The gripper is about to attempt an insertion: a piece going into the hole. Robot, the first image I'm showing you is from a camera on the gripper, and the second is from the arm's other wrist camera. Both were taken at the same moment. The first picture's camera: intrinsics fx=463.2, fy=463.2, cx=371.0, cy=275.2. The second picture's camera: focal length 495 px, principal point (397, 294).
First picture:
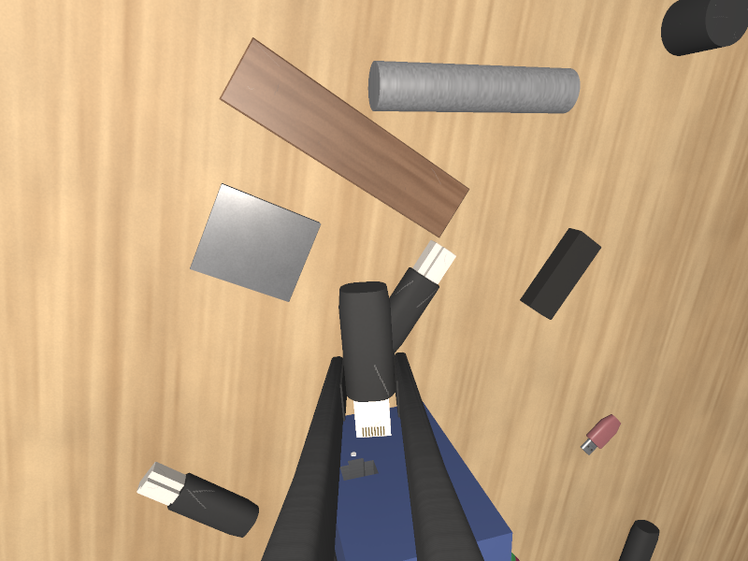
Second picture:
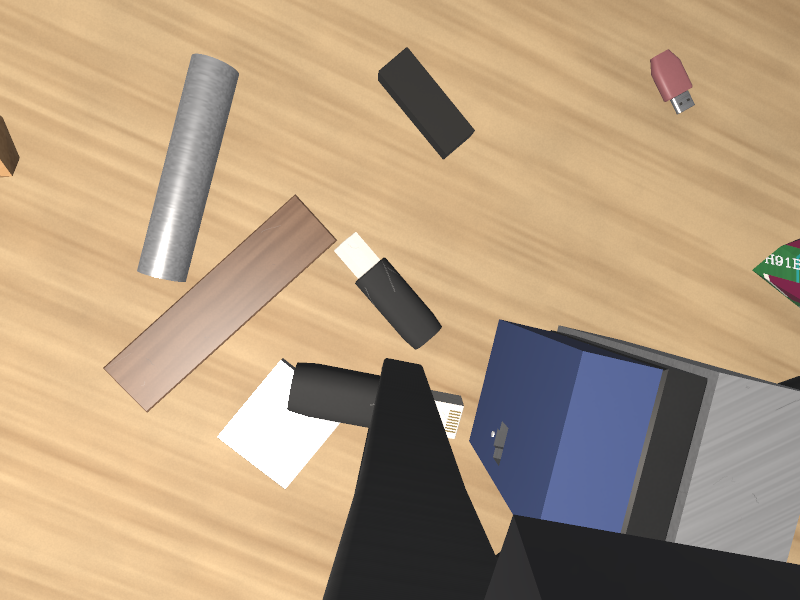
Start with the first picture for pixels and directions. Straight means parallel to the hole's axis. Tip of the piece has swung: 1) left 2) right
2
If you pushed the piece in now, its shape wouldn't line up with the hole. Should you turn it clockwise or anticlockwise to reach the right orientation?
Turn it anticlockwise.
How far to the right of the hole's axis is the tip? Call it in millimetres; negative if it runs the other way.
+5.7
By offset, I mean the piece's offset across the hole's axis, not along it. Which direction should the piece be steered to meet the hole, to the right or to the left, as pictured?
It should be steered to the left.
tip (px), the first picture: (373, 431)
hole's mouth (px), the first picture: (359, 470)
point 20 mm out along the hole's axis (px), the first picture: (356, 420)
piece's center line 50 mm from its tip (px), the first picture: (363, 292)
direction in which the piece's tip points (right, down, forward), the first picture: [0.06, 0.96, 0.28]
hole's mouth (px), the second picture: (500, 443)
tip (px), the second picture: (458, 417)
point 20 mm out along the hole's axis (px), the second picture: (439, 430)
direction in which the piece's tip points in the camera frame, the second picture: [0.98, 0.20, 0.07]
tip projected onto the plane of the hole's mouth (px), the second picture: (505, 427)
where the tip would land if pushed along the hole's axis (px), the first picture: (375, 469)
